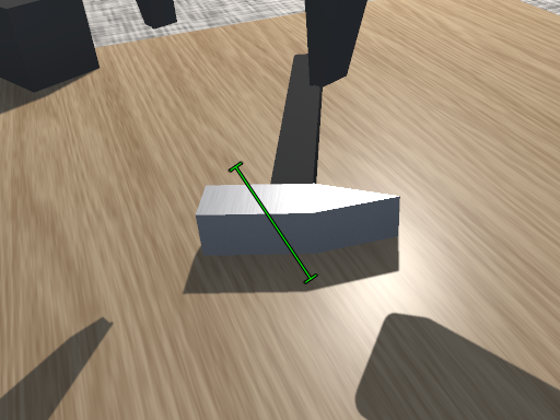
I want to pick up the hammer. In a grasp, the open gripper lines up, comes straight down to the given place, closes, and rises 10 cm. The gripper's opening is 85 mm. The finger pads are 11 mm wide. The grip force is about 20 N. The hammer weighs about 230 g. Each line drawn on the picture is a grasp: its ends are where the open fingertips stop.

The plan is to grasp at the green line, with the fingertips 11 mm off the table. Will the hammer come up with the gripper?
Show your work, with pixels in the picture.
Open fingertips: (235, 166) and (310, 278)
Way in: clear.
The fingers overlap it by 9 mm from their tips.
Width at the pads: 27 mm
Once gripped, the pads press on it about 20° from head-on.
Weight: about 230 g
Center of mass: (285, 204), 11 mm horizontally from the middle of where it's gripped
The pads can hold that.
Answer: Yes.
